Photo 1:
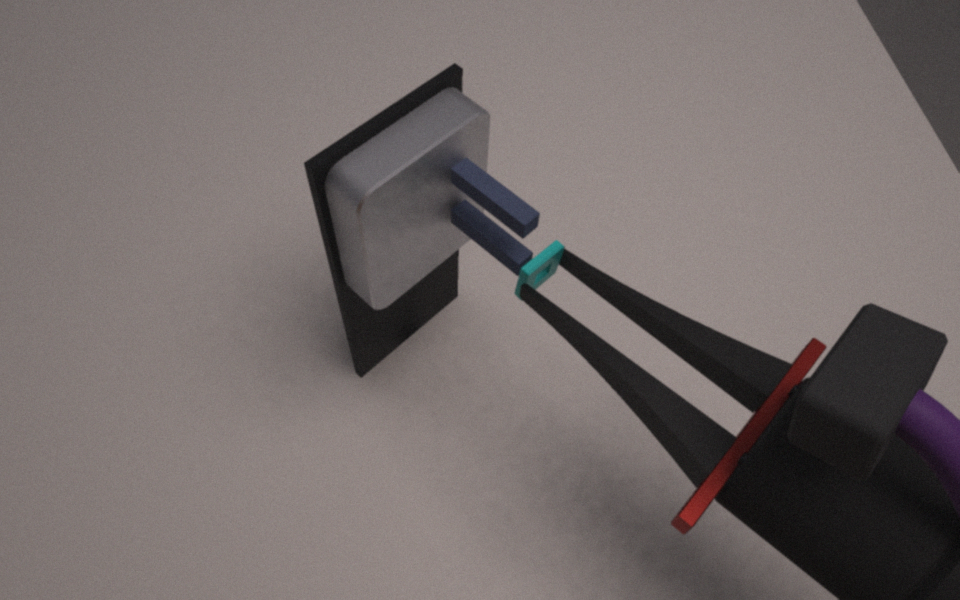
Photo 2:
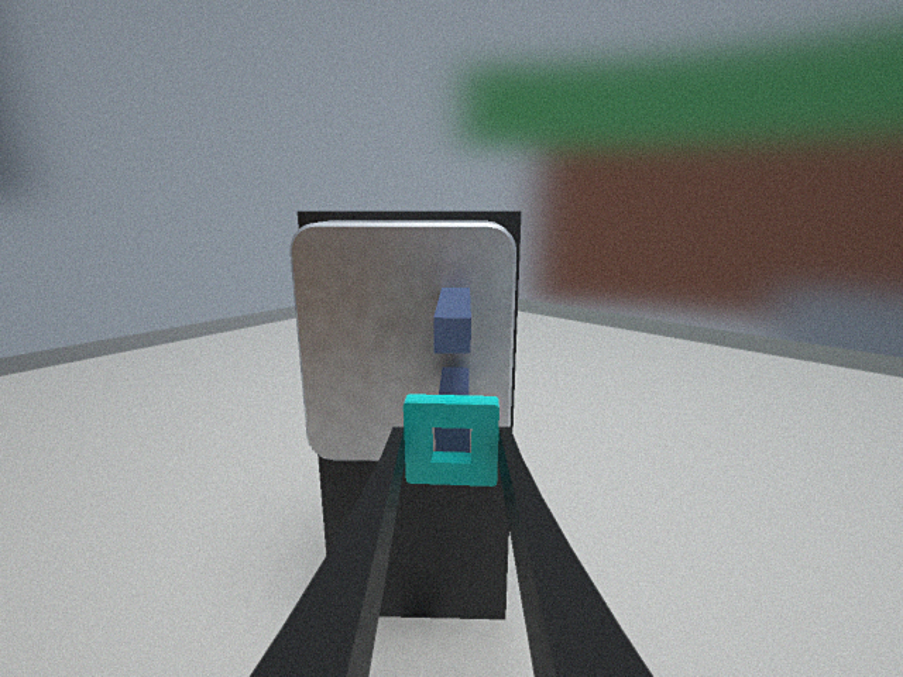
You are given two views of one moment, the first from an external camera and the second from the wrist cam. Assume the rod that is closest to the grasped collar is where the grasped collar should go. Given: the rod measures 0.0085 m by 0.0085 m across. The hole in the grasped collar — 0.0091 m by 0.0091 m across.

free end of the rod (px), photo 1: (525, 264)
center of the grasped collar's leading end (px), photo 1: (534, 267)
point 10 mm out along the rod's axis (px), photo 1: (543, 279)
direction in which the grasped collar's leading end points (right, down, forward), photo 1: [-0.69, -0.66, 0.29]
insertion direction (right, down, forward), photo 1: [-0.72, -0.61, 0.34]
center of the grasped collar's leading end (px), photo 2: (452, 435)
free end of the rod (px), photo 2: (452, 437)
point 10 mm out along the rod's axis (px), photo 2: (451, 458)
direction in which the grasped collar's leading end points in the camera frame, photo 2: [0.06, -0.34, 0.94]
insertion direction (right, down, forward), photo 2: [0.03, -0.27, 0.96]
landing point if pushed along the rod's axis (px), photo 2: (452, 426)
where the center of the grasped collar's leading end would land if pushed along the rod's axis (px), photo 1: (526, 260)
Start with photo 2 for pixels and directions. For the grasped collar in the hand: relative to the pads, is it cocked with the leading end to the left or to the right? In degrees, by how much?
right, 3°
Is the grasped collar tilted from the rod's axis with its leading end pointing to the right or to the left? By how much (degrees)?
right, 2°
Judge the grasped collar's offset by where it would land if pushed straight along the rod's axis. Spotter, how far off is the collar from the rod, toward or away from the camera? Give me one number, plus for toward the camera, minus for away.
+3 mm
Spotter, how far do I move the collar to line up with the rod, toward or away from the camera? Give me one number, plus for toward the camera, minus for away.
-3 mm
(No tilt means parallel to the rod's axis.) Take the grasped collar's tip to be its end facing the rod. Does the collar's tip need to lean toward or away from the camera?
It needs to lean away from the camera.
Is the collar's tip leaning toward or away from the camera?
It's leaning toward the camera.
